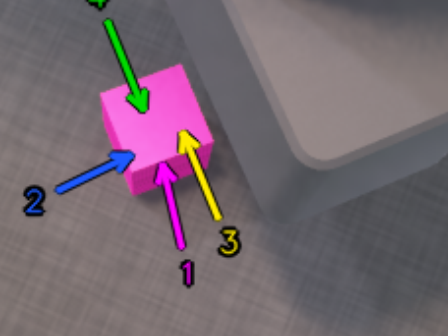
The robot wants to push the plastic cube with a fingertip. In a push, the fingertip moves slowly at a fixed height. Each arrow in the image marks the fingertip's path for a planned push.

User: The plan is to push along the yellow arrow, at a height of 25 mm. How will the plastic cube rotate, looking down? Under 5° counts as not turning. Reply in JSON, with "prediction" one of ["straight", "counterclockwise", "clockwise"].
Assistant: {"prediction": "counterclockwise"}
